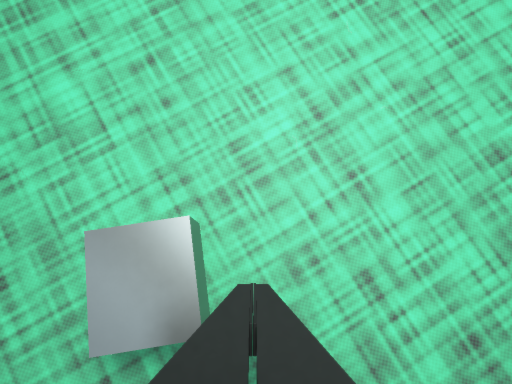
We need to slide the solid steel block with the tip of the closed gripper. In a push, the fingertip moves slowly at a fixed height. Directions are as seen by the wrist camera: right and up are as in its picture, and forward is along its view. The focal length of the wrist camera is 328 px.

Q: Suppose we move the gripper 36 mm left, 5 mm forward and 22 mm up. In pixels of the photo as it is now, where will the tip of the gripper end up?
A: [167, 239]

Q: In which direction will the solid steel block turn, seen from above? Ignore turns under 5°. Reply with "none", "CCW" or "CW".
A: CCW

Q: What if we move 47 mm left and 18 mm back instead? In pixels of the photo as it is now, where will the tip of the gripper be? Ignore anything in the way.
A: [117, 311]

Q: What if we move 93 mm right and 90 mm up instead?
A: [481, 72]

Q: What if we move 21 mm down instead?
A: [253, 345]
